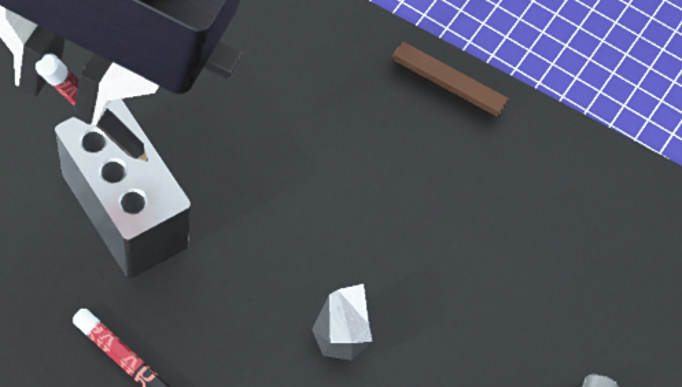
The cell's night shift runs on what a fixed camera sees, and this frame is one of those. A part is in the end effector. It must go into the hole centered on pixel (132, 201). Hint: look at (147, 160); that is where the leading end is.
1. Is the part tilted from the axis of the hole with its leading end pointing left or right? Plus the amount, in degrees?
Right, 19.6°
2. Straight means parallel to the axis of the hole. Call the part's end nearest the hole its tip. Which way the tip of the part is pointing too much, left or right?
It points too much to the right.
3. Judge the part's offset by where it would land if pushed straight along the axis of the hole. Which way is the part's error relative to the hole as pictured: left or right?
Right
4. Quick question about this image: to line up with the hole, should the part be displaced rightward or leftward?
It should be displaced leftward.
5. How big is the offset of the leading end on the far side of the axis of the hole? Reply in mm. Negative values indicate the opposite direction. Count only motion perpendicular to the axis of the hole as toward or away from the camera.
14.2
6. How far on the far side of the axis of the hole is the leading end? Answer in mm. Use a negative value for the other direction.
14.2
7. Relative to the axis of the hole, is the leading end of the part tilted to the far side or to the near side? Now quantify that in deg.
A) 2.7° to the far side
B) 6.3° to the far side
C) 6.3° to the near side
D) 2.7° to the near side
B
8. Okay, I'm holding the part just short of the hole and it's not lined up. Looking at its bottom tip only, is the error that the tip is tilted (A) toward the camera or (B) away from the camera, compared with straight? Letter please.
B
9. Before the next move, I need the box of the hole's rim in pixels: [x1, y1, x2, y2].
[120, 190, 145, 212]
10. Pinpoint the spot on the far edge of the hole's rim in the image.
(132, 190)
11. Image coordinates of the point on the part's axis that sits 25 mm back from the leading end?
(127, 141)
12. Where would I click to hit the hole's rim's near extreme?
(133, 212)
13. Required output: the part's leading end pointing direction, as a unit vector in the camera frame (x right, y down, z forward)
[0.33, 0.26, 0.91]
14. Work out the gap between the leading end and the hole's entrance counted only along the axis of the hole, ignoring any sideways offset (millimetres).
11.7 mm
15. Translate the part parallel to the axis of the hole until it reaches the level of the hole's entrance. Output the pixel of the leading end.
(147, 172)
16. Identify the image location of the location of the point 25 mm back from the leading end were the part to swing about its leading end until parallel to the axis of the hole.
(146, 133)
